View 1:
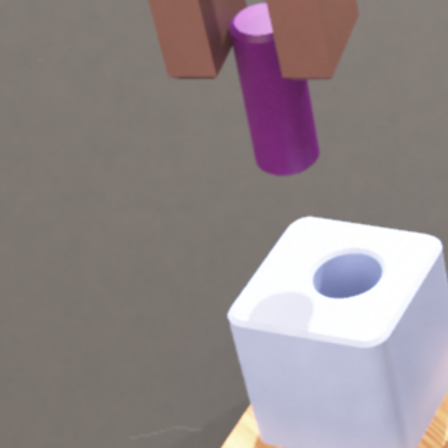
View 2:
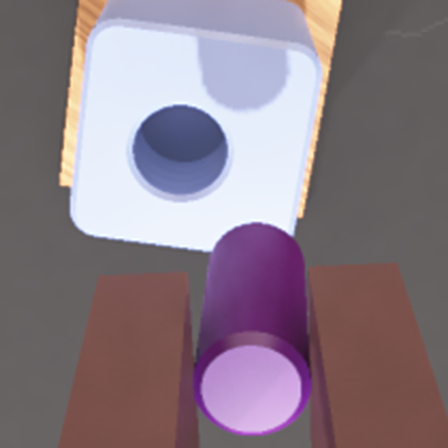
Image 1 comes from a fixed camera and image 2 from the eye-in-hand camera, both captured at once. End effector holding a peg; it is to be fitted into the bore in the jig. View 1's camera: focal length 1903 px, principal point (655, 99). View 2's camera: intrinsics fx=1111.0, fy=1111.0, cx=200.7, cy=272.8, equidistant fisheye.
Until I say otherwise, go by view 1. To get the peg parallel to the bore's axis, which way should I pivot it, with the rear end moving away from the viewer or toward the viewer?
Away
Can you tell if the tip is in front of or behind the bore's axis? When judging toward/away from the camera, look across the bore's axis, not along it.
Behind
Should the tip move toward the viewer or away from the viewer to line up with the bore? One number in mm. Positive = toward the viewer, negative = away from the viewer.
13.0
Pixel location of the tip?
(288, 159)
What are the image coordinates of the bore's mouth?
(346, 272)
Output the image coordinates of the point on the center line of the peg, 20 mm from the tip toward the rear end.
(274, 84)
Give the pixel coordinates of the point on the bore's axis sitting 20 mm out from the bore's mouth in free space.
(331, 200)
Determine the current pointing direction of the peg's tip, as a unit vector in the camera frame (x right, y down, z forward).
[0.03, 0.80, 0.60]
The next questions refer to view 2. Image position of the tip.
(256, 263)
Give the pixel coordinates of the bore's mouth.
(180, 152)
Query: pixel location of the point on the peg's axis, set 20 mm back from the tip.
(254, 325)
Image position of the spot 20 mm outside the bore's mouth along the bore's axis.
(174, 197)
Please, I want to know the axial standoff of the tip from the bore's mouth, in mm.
23.6
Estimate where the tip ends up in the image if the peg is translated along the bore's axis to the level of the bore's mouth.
(253, 203)
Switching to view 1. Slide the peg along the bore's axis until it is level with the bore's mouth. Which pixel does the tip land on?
(307, 243)
